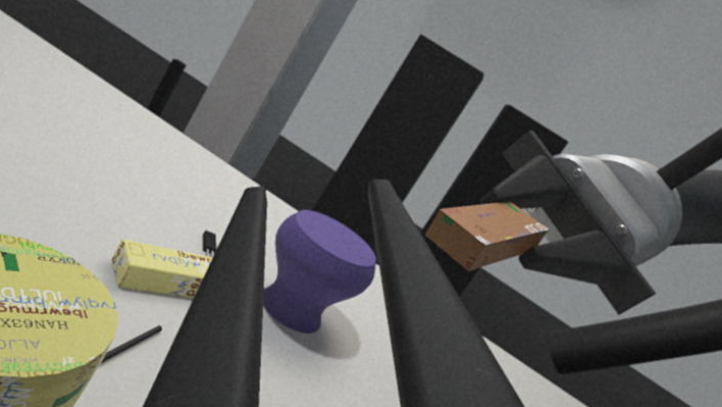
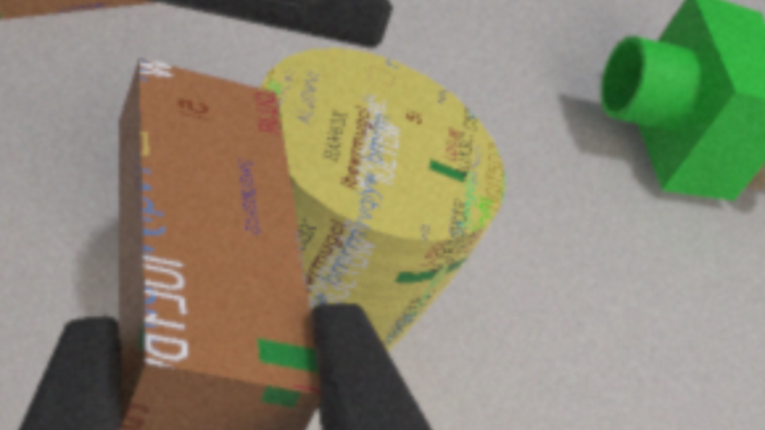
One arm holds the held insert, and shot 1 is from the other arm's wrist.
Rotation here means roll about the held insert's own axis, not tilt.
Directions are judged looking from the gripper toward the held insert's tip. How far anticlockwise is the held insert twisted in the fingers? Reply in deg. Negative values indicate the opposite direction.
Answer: -20
